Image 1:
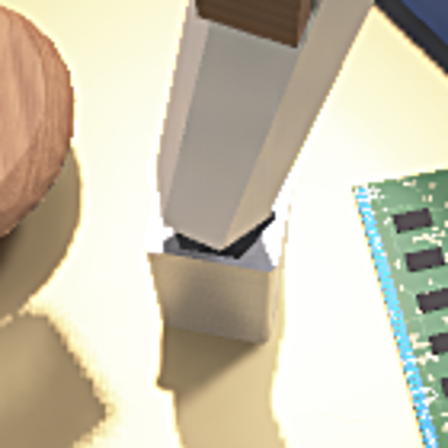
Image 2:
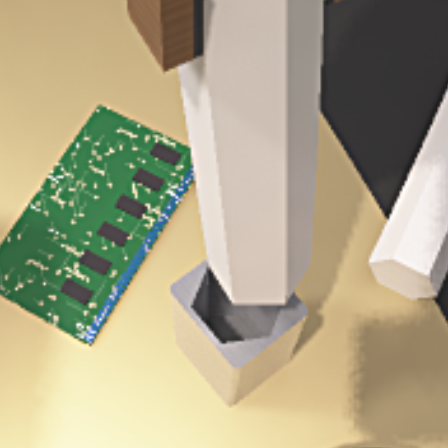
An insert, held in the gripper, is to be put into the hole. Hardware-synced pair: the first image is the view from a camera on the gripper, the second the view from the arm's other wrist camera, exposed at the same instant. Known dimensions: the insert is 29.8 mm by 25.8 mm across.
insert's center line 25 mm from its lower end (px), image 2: (257, 217)
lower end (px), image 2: (259, 264)
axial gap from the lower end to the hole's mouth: 21.5 mm
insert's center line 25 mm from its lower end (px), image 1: (227, 146)
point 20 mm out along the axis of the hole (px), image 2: (241, 277)
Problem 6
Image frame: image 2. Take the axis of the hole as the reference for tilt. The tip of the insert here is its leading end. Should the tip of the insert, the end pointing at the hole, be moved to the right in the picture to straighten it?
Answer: No
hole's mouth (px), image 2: (238, 300)
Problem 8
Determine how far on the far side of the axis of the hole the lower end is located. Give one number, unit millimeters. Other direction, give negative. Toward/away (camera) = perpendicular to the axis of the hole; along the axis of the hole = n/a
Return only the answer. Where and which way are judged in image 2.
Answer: +4.4
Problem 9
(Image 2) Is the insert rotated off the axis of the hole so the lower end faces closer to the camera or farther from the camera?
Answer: closer
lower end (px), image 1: (211, 192)
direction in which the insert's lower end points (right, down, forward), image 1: [-0.17, 0.39, 0.90]
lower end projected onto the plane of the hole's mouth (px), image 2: (254, 289)
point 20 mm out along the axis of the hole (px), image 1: (218, 172)
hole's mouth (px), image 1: (220, 208)
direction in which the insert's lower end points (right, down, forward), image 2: [0.07, 0.55, 0.83]
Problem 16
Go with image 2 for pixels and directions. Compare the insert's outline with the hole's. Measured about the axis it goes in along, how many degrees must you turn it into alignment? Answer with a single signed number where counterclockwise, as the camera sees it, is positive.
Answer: +10 degrees
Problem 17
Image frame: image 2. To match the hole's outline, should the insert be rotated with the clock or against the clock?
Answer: against
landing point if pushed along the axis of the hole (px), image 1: (213, 229)
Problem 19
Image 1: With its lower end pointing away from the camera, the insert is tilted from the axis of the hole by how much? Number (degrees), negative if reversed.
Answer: +3
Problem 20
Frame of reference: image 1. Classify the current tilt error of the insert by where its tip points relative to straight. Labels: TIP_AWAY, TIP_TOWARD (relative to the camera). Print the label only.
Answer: TIP_AWAY
